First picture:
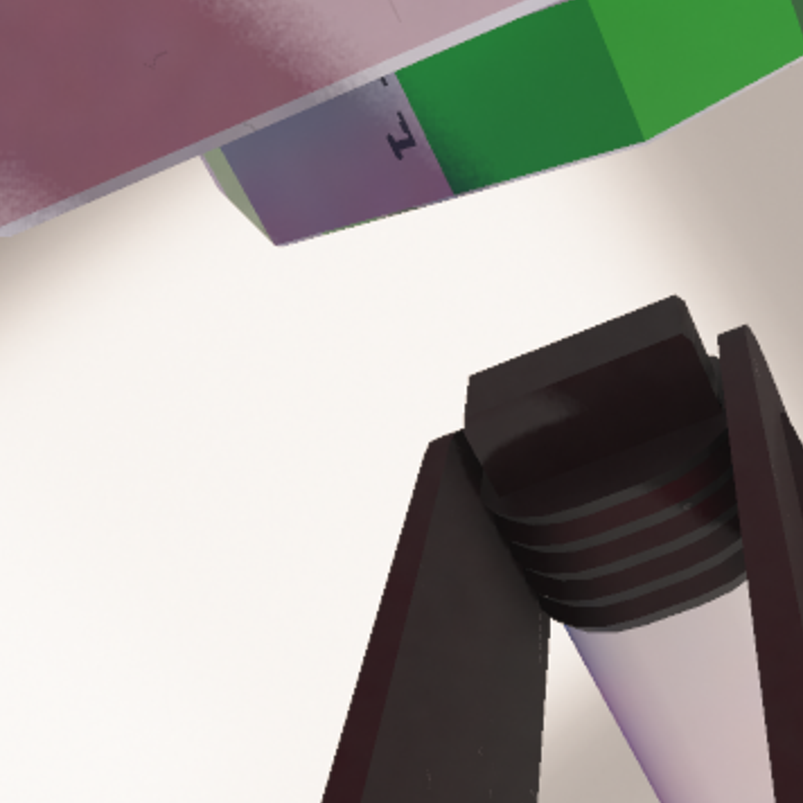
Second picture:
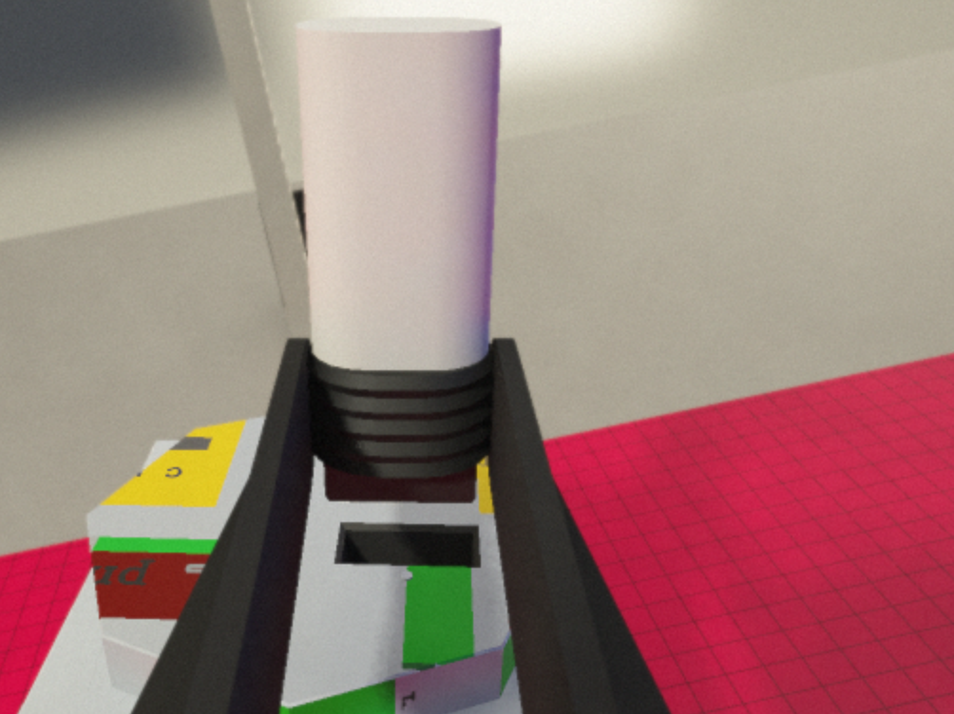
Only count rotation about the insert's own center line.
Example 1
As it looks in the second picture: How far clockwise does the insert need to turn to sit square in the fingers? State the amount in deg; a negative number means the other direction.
-2
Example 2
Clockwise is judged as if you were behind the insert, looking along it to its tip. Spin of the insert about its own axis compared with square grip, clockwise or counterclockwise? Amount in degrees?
Clockwise, 2°
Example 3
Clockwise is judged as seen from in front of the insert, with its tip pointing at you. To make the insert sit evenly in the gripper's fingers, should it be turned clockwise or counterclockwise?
Clockwise
